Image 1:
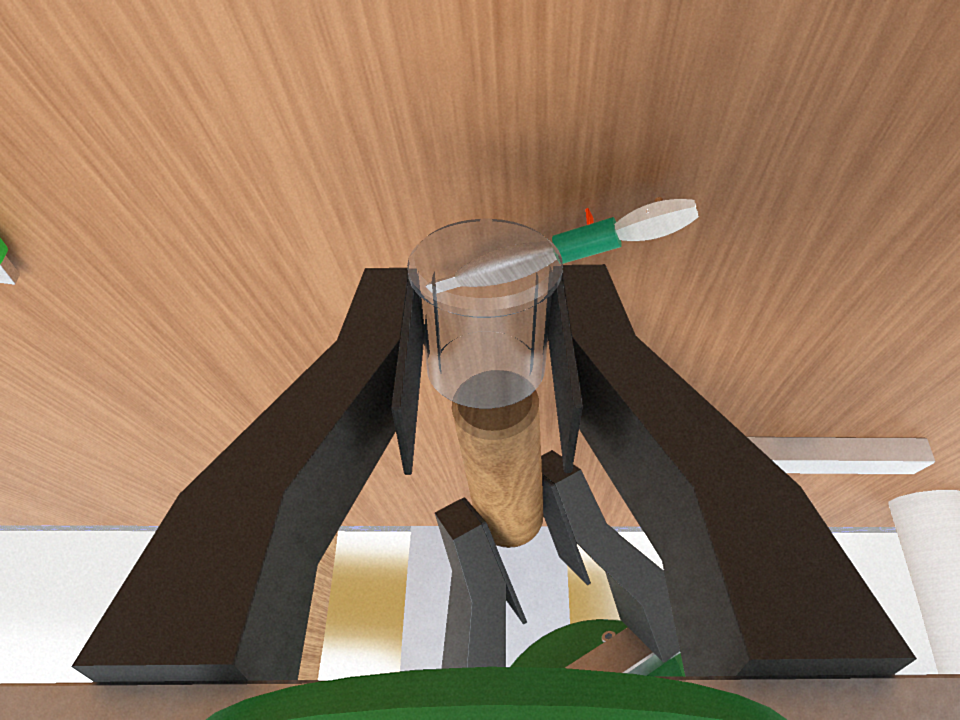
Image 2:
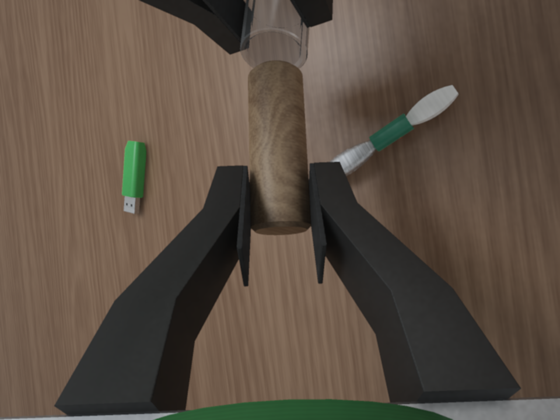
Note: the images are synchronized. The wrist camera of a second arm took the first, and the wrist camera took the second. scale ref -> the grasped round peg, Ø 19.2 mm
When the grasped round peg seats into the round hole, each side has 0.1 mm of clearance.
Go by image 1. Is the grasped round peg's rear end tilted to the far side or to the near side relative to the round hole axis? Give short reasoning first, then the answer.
Leading end at x=494, y=399
50 mm back along its center line: x=508, y=508
If it were straight, that would be at x=494, y=523
The difference has a component of 13.9 px to the far side
At about 3.17 px/mm, that's 13.9 / 3.17 = 4.4 mm
Its rear end leans asin(4.4 / 50) = 5° that way, so its leading end points to the near side
=> Far side

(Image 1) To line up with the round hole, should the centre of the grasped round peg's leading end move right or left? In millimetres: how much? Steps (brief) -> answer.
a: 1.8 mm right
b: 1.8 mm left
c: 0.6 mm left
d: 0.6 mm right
Leading end at x=494, y=399, round hole at x=485, y=365
Gap along the axis ≈ 9.7 mm
Pushed straight in, it lands at x=494, y=367
Its miss has a component of 8.9 px right
Scale that way ≈ 4.85 px/mm
Offset = 8.9 / 4.85 = 1.8 mm
=> b

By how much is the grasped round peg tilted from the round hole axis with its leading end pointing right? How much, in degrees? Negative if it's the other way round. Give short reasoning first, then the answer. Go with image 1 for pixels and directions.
Leading end at x=494, y=399
50 mm back along its center line: x=508, y=508
If it were straight, that would be at x=494, y=523
The difference has a component of 14.7 px right
At about 3.62 px/mm, that's 14.7 / 3.62 = 4.1 mm
Its rear end leans asin(4.1 / 50) = 5° that way, so its leading end points left
=> -5

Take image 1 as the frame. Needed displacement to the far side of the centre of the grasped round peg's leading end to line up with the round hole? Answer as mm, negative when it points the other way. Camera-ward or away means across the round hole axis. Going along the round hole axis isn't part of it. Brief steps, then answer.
Image 1: leading end at x=494, y=399, round hole at x=485, y=365
Image 2: leading end at x=275, y=75, round hole at x=273, y=54
Let g be the gap along the axis, d the offset away from image 1's camera, and s the offset to the right in image 1
s ≈ 1.8 mm
In image 1 it looks 7.4 mm out along the axis: 0.72 g - 0.69 d + 0.01 s = 7.4
In image 2 it looks 6.6 mm out along the axis: 0.78 g + 0.52 d - 0.35 s = 6.6
Solving: g = 9.7 mm, d = -0.6 mm
=> 0.6

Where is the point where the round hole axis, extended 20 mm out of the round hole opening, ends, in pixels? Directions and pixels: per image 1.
x=486, y=428

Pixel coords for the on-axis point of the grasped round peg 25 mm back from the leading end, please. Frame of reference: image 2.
x=277, y=141

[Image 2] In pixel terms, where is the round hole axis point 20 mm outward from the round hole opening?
x=269, y=103

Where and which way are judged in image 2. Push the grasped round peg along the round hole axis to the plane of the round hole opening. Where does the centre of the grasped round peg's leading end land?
x=277, y=51

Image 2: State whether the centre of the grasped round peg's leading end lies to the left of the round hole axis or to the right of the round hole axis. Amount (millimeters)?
1.2 mm right

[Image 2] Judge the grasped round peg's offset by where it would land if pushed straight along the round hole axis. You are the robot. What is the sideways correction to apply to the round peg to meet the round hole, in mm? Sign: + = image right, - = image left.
-1.2 mm
